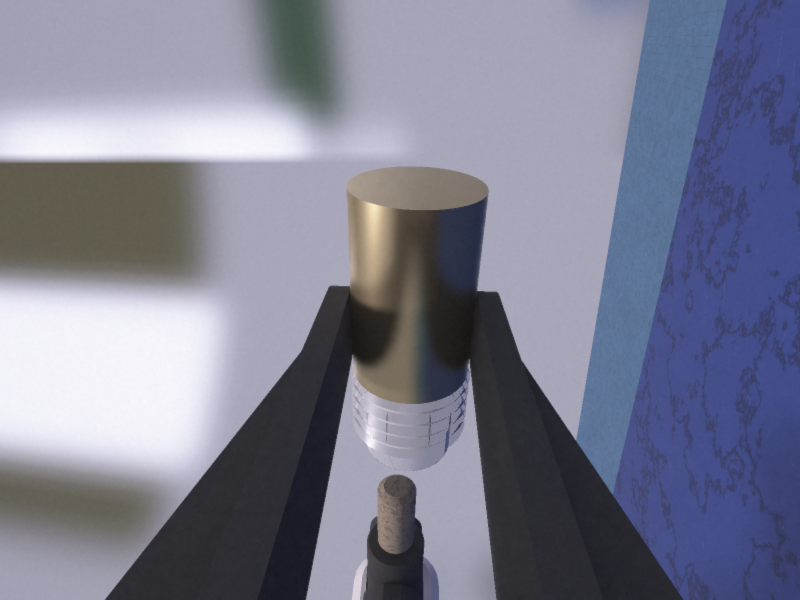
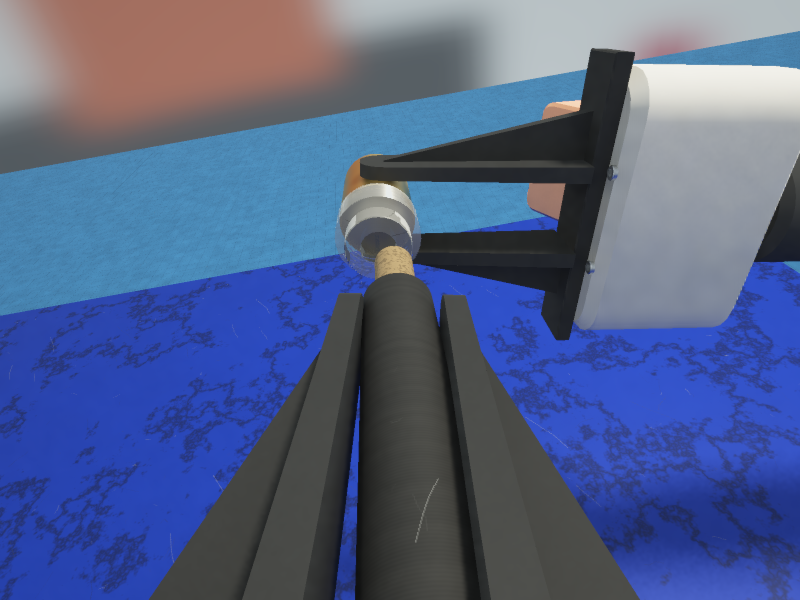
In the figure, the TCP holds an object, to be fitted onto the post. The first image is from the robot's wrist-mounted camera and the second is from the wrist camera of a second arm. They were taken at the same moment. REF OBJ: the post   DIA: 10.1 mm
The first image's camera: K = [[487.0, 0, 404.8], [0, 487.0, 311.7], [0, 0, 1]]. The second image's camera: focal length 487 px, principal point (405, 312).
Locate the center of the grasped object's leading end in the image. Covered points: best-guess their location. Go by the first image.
(407, 439)
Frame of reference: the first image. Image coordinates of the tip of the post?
(397, 485)
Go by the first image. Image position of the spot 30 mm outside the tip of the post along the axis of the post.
(399, 397)
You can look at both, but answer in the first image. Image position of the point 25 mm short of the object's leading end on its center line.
(410, 358)
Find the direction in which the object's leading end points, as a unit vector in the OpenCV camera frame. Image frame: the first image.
[-0.02, 0.85, 0.53]
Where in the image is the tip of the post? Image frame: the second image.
(393, 260)
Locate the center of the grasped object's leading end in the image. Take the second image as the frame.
(378, 249)
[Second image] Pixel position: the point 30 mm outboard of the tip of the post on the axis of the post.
(389, 221)
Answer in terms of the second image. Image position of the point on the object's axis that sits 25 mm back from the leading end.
(377, 219)
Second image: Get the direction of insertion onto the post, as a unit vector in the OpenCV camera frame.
[0.06, 0.52, -0.85]
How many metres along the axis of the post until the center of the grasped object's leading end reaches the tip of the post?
0.0131 m
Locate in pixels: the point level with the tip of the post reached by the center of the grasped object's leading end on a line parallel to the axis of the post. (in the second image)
(379, 268)
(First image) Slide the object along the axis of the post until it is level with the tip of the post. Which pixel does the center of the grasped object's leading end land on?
(406, 474)
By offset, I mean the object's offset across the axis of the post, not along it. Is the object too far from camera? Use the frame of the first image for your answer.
Yes
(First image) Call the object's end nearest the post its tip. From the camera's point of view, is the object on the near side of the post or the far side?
The far side.
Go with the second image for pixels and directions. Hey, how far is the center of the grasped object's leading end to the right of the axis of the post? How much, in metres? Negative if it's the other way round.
-0.0039
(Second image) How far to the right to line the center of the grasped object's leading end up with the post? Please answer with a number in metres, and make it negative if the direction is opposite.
0.0039
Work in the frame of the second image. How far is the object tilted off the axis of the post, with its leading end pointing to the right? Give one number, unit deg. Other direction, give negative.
0.0
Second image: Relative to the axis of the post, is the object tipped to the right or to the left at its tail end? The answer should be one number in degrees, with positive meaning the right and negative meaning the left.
0.0
